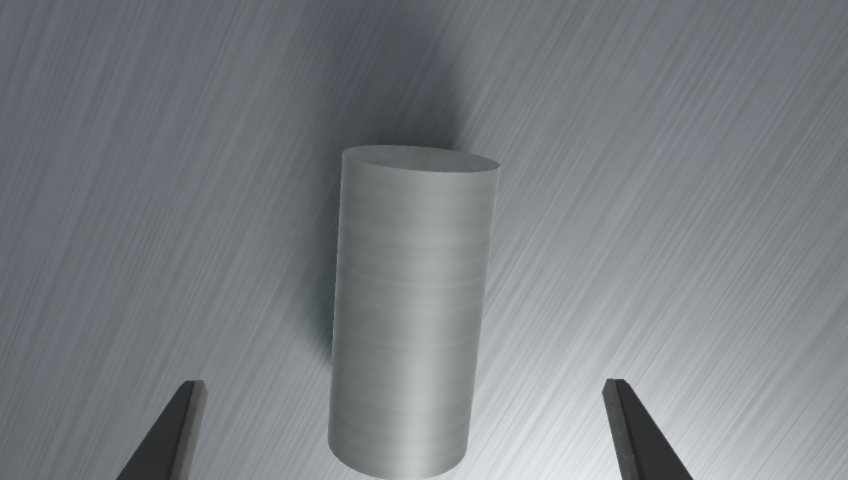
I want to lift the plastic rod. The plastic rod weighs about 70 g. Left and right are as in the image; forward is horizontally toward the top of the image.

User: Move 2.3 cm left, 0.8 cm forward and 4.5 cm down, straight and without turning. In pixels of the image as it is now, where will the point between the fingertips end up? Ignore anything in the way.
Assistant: (305, 260)

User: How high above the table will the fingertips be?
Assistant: 2.5 cm

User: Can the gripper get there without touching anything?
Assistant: No.

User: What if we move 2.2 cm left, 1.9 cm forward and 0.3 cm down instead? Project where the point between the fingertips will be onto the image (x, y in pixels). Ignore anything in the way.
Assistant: (272, 276)

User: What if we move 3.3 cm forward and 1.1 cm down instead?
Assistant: (405, 180)

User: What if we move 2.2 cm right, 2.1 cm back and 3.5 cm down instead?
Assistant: (504, 392)

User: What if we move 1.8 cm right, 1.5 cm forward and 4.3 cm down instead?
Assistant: (483, 233)

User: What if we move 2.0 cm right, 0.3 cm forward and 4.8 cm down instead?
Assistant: (490, 276)

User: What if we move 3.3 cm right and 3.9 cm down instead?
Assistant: (551, 302)

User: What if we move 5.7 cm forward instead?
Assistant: (403, 35)
